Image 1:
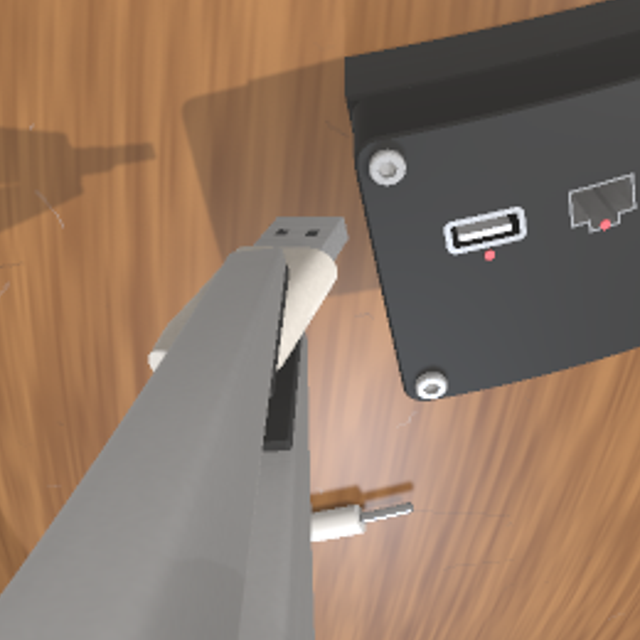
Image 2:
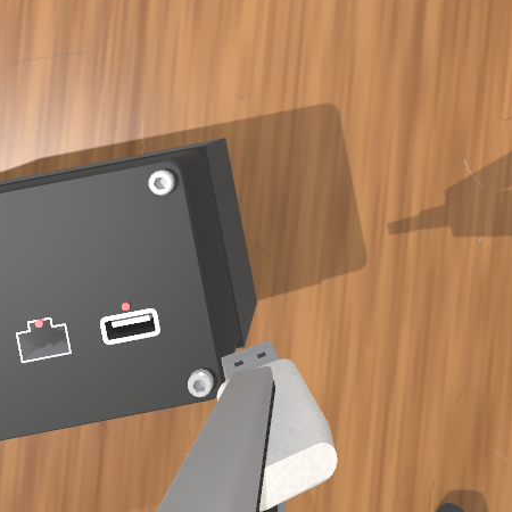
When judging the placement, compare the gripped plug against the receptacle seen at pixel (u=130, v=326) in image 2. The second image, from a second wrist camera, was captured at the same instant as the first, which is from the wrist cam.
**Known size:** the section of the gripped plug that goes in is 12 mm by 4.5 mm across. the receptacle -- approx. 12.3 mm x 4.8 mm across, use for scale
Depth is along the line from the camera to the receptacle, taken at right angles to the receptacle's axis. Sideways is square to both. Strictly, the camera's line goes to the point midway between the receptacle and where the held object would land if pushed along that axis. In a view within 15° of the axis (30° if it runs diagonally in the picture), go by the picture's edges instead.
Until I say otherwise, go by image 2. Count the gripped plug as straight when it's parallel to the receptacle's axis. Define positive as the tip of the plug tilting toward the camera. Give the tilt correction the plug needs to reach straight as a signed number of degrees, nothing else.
12
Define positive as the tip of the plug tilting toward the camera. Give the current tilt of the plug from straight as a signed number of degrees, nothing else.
-12
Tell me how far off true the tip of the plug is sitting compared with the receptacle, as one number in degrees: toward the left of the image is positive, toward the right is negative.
15°
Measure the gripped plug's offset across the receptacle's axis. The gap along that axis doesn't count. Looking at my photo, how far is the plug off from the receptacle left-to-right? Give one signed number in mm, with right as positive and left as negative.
+29.0 mm
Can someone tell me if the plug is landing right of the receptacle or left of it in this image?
It's landing right of it.
